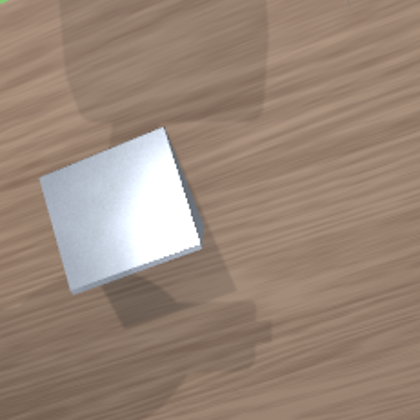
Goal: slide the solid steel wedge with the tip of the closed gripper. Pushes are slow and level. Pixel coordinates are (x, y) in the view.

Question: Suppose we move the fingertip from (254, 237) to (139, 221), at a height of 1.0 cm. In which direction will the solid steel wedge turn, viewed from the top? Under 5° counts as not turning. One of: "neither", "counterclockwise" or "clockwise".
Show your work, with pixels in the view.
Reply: In the view, it goes mostly left.
The center of mass is at (126, 221).
The push's line passes through the center of mass.
Pushing left, through the center of mass, slides it with almost no turn.
Answer: neither
